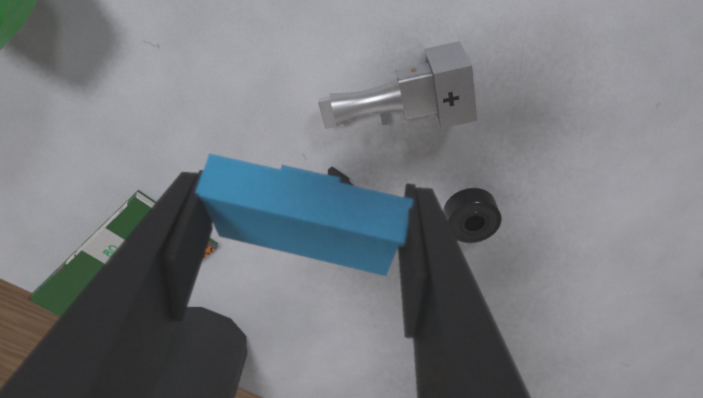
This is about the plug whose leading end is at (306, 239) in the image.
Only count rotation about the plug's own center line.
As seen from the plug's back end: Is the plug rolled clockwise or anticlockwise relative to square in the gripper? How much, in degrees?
10° clockwise

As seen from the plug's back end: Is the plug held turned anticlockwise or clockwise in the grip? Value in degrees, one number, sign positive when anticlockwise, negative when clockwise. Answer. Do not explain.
-10

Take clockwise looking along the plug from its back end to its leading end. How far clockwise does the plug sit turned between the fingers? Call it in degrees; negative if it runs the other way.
10
